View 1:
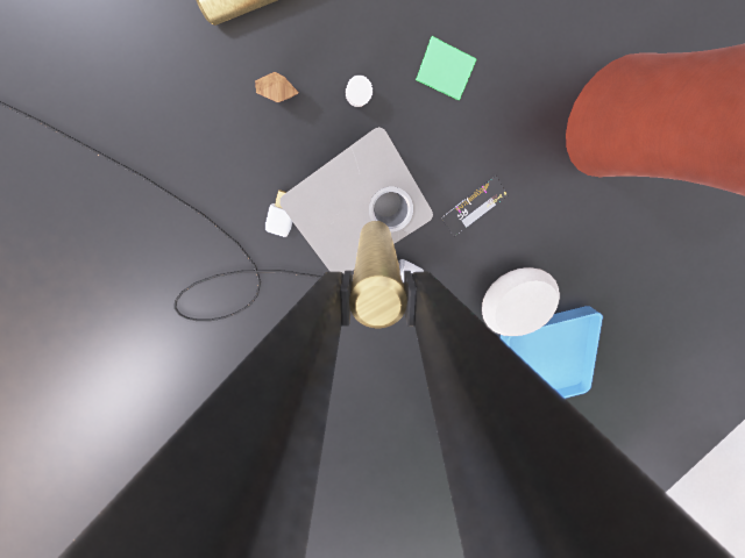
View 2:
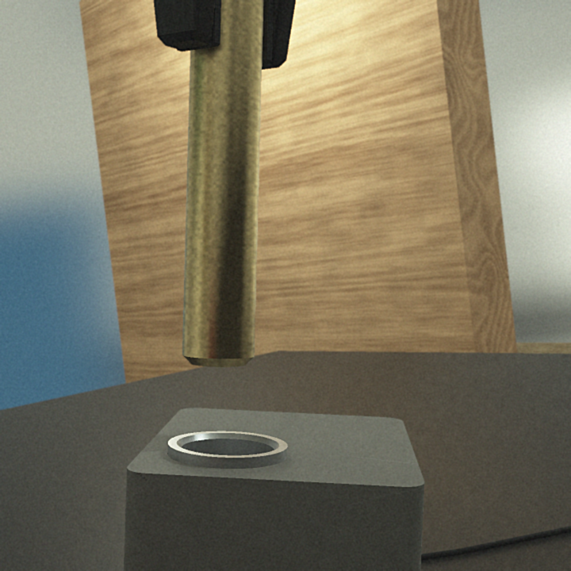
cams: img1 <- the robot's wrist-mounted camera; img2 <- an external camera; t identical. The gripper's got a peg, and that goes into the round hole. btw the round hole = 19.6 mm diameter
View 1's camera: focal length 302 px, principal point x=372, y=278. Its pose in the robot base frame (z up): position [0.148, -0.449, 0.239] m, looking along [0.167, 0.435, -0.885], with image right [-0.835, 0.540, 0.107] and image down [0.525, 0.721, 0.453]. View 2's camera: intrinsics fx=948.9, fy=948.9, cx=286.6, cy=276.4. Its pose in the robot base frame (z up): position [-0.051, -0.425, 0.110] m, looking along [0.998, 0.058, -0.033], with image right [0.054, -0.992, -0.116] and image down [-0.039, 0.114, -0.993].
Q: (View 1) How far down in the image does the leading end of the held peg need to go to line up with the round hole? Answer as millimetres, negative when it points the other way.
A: -11.4

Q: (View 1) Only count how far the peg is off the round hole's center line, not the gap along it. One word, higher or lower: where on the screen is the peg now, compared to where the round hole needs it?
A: lower

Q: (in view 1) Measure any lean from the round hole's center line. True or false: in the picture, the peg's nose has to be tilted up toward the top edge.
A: False

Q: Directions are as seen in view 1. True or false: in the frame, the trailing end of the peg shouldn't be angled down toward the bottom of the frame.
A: True

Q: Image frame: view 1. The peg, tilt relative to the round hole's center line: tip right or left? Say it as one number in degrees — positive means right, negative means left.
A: 1

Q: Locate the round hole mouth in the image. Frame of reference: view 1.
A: x=391, y=209

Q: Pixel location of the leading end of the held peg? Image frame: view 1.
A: x=375, y=235

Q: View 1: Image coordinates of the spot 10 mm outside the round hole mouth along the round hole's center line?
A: x=392, y=212

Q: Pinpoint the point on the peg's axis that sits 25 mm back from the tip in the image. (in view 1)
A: x=376, y=247

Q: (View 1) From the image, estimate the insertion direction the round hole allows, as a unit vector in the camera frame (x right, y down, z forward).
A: [-0.02, -0.34, 0.94]

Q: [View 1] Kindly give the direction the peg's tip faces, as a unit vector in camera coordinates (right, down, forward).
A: [0.00, -0.37, 0.93]

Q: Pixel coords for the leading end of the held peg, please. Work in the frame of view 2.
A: x=218, y=364

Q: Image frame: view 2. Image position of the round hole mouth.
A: x=228, y=443

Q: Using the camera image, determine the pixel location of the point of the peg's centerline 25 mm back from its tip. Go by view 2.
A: x=221, y=253

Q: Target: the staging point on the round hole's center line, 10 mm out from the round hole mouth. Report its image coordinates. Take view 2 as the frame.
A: x=229, y=396

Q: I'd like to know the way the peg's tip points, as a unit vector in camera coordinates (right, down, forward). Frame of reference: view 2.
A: [-0.03, 1.00, 0.00]

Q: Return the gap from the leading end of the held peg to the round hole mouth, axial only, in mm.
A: 14.8

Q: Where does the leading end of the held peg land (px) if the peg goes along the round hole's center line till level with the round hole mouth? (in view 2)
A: x=215, y=429

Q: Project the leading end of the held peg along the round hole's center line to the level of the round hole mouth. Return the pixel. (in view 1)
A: x=374, y=229
